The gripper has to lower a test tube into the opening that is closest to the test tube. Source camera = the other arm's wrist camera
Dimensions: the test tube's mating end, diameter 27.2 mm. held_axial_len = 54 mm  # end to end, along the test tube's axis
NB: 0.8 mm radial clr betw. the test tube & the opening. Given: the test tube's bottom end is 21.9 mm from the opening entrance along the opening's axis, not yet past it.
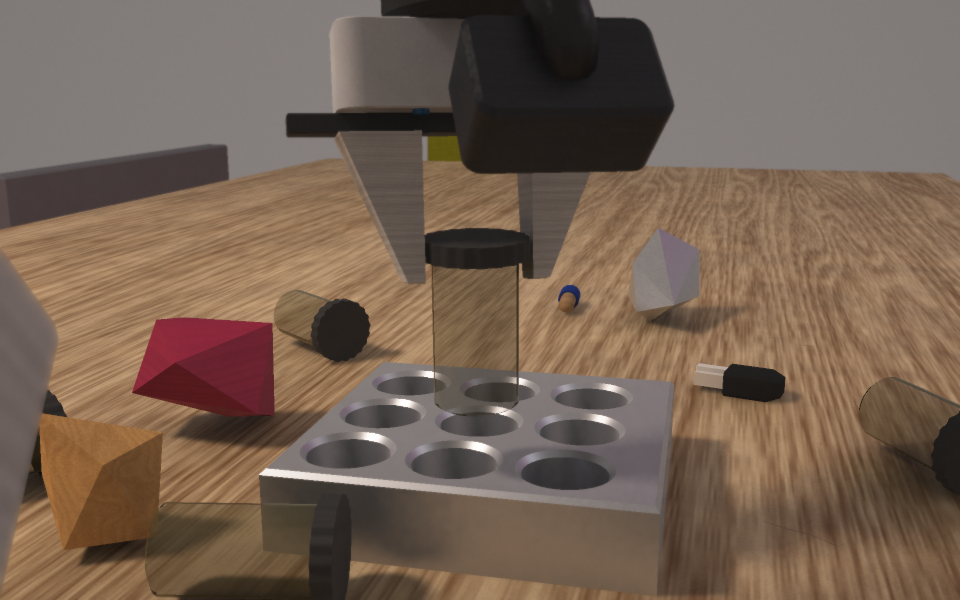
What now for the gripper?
Shift the test tube 0.7 cm to the left and 0.6 cm further from the camera. Then guide it straight in.
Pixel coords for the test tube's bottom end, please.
[476, 402]
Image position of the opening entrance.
[454, 458]
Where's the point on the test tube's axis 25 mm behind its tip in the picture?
[475, 327]
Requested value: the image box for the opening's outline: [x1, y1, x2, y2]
[411, 442, 497, 476]
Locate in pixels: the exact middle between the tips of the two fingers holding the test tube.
[475, 281]
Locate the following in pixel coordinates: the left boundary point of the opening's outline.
[410, 459]
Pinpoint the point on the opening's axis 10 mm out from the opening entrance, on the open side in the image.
[453, 430]
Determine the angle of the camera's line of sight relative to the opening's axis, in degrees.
67°
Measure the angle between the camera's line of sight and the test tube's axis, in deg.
70°
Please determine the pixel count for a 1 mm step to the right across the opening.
3.0
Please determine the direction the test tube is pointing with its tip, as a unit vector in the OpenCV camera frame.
[0.01, 0.97, 0.25]
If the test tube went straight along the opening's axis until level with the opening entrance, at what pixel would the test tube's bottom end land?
[476, 466]
